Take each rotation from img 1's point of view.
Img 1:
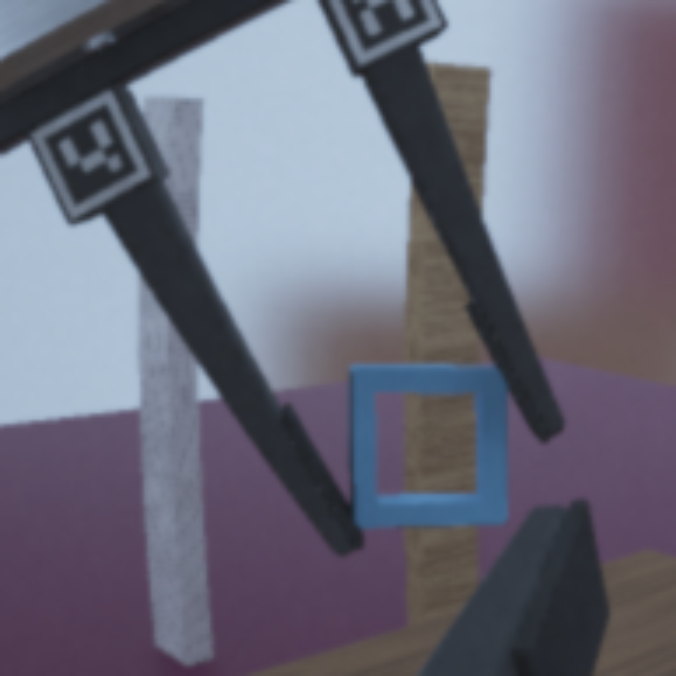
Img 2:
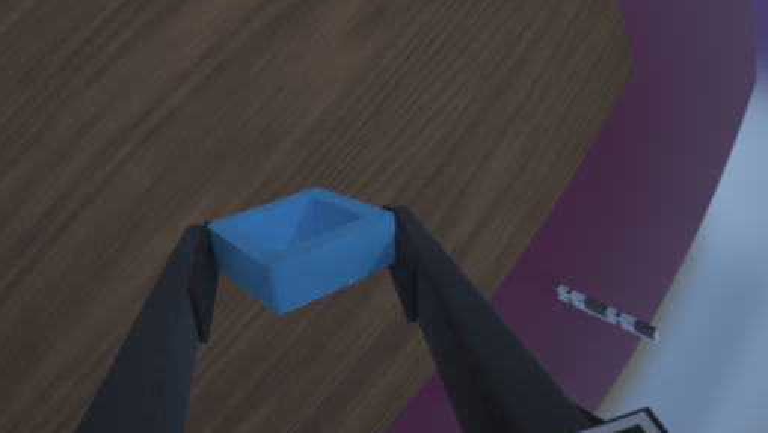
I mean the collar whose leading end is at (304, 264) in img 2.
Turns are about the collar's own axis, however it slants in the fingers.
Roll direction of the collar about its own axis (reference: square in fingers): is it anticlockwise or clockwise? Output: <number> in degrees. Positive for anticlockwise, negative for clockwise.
-29
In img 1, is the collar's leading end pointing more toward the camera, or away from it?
Toward
